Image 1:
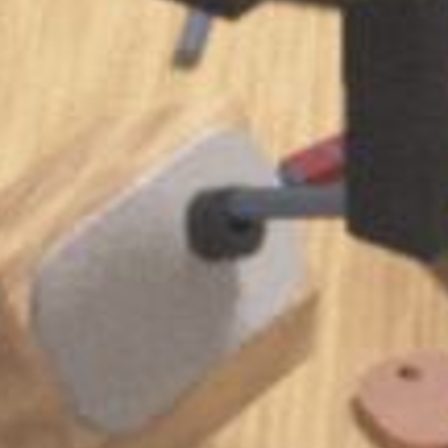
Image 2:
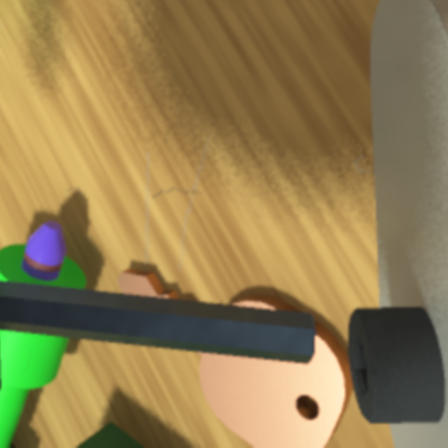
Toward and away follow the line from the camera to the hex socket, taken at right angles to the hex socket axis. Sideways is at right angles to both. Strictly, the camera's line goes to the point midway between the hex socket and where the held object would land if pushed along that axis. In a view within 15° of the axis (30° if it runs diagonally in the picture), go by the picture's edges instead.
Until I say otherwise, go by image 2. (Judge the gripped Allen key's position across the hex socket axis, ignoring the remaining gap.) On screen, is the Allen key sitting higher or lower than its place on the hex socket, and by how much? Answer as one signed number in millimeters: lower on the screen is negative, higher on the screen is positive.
+2.8 mm

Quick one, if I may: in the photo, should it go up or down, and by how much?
Down, 2.8 mm

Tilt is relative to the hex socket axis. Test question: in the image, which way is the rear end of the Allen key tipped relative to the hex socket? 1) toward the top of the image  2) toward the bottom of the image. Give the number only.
1

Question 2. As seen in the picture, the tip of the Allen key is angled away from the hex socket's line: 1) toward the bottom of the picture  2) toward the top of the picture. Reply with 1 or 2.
1

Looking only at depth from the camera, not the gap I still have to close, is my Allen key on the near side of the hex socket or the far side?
It's on the near side.

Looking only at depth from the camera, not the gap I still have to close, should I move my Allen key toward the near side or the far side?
Toward the far side.

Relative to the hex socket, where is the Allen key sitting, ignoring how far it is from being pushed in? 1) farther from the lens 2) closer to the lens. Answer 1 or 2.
2
